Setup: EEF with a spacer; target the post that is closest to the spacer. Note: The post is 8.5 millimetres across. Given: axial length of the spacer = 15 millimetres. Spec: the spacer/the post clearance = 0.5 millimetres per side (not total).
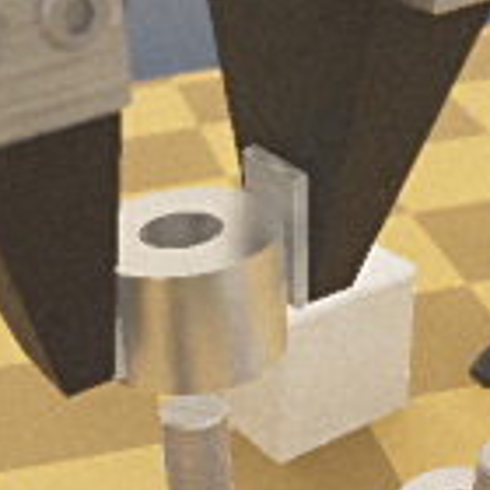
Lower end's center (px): [193, 345]
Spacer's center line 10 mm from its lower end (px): [185, 269]
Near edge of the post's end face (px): [194, 423]
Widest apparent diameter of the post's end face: 60 px
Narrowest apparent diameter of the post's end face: 34 px
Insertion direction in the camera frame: [0.09, 0.76, 0.64]
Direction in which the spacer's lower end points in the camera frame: [0.12, 0.78, 0.61]
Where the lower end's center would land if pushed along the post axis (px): [198, 411]

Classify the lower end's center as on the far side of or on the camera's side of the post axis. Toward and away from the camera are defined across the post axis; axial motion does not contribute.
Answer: Camera's side

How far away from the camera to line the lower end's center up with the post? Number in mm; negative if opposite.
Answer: +1

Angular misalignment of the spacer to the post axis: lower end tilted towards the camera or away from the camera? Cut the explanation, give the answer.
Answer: Towards

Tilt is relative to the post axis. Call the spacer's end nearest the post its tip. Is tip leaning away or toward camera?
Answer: toward
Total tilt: 3°
